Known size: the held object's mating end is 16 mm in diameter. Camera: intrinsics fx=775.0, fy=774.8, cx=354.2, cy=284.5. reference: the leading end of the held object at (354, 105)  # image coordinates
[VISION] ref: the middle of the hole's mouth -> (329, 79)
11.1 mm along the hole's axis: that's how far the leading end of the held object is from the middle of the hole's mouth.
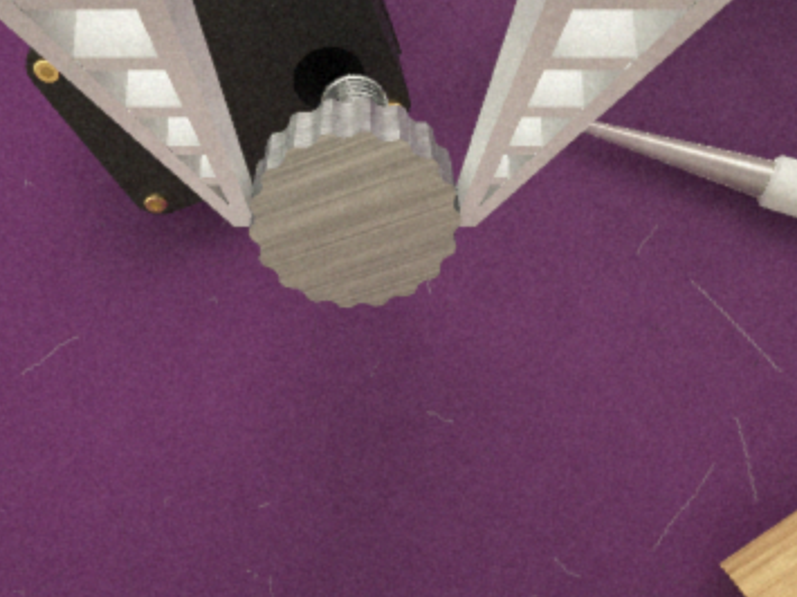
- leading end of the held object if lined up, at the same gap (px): (333, 106)
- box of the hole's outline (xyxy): [292, 46, 365, 110]
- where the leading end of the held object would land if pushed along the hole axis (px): (349, 78)
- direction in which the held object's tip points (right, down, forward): [0.00, -0.63, 0.78]
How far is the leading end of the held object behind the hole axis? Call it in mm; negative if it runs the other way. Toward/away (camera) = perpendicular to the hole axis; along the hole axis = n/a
0.7
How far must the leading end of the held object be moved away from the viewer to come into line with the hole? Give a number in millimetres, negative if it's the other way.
-0.7
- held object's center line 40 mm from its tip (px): (354, 199)
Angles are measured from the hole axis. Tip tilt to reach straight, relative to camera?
10° toward the camera.
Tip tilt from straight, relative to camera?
10° away from the camera.
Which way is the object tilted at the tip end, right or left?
Right
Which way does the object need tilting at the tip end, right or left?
Left
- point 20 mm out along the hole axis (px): (336, 130)
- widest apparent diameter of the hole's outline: 73 px
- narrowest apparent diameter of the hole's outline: 63 px
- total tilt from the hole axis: 11°
